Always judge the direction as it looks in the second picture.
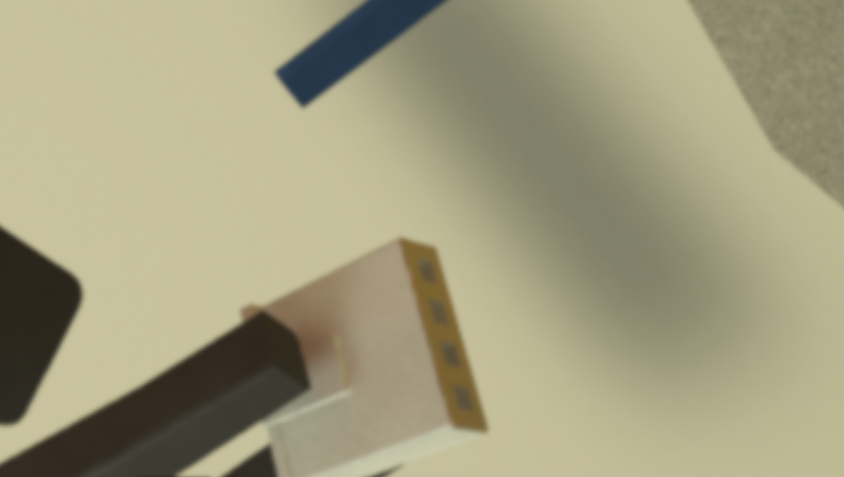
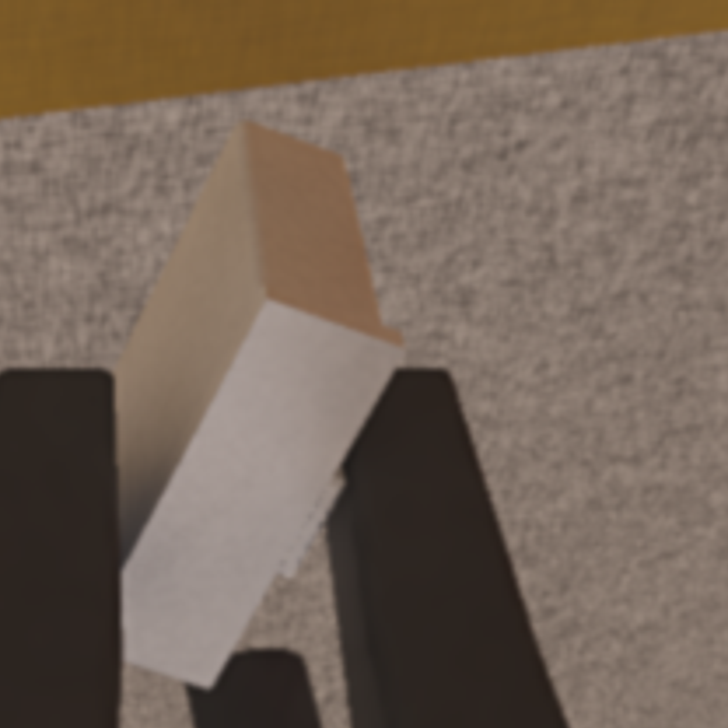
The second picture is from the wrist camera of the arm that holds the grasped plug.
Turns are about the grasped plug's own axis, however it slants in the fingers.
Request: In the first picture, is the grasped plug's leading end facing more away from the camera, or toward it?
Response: Toward
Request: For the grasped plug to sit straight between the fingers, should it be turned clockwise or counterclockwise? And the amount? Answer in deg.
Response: 22 deg counterclockwise
